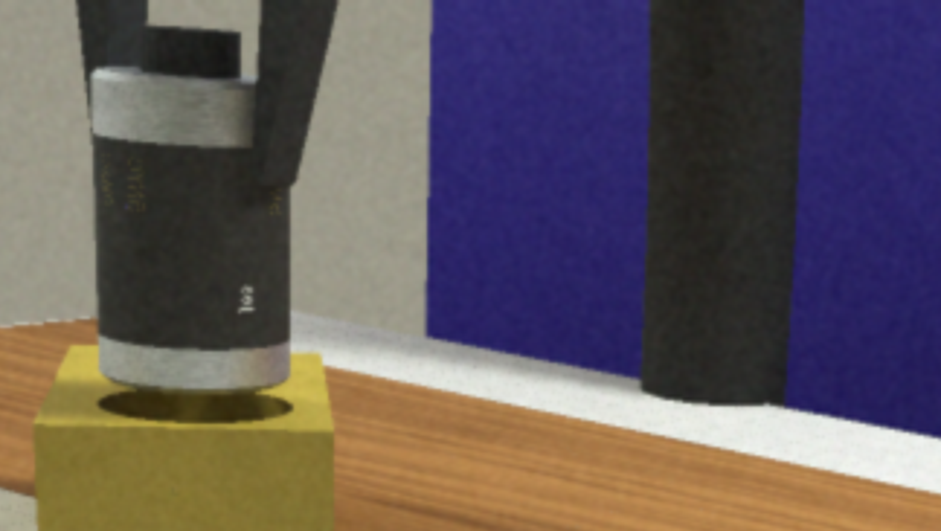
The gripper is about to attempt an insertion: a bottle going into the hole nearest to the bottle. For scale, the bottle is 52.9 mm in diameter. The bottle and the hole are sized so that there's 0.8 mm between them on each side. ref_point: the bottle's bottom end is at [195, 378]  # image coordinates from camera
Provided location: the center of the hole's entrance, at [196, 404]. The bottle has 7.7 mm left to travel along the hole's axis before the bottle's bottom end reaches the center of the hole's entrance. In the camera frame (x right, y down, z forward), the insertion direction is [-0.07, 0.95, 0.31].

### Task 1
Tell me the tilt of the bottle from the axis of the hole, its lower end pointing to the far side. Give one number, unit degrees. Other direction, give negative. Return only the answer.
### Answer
0
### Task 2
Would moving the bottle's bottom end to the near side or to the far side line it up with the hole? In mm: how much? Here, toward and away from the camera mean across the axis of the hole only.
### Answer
Hard to tell from this view: probably between 16 mm to the near side and 3 mm to the far side. A closer look or another angle would help.
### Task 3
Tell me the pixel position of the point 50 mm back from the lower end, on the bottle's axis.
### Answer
[193, 200]
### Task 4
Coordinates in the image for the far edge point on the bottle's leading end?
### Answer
[195, 363]
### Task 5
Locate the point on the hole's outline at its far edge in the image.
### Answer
[196, 387]
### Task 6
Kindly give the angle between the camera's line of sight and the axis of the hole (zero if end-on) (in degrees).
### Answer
79°
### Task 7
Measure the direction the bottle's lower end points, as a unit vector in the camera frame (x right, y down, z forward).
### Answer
[-0.08, 0.95, 0.31]
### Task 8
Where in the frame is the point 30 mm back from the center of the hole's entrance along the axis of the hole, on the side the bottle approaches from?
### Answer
[194, 300]
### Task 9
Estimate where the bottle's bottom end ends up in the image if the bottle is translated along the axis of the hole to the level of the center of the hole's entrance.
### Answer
[196, 404]
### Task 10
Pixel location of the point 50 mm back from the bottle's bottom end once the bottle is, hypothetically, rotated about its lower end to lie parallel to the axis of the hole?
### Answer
[192, 200]
